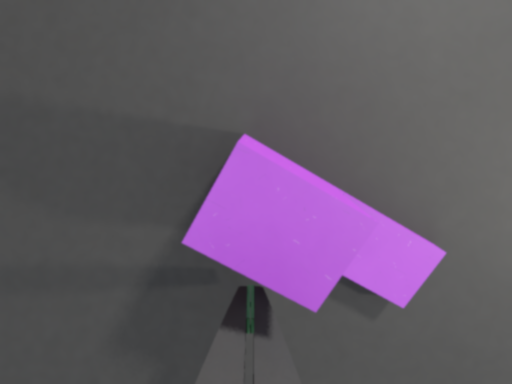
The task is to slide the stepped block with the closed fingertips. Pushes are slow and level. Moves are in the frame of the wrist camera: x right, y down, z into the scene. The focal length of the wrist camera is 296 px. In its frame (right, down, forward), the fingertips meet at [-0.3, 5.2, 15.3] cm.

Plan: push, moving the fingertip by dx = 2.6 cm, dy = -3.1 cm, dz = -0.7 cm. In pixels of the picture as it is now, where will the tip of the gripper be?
[302, 234]

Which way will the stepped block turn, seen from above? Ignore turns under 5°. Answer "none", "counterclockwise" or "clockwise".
counterclockwise
